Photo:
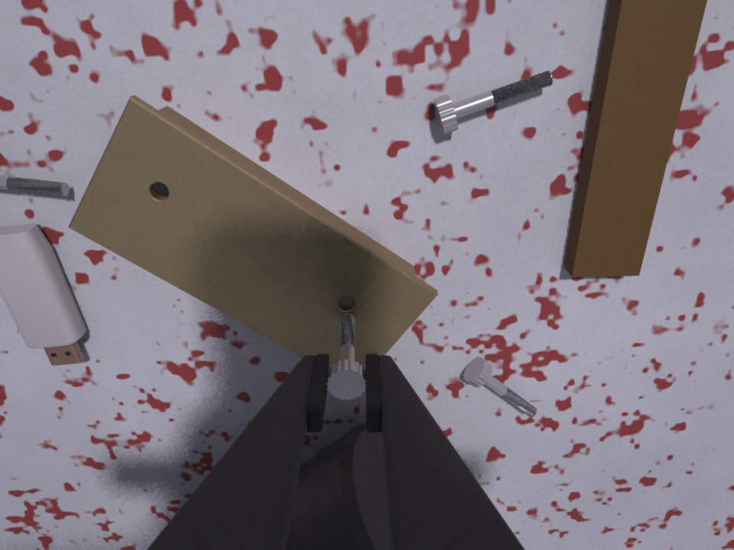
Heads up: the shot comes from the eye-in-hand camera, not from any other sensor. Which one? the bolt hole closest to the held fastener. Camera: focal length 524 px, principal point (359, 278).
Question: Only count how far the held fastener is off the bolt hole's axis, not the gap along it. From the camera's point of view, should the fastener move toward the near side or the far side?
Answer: Toward the near side.
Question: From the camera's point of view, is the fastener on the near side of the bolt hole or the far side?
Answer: The far side.
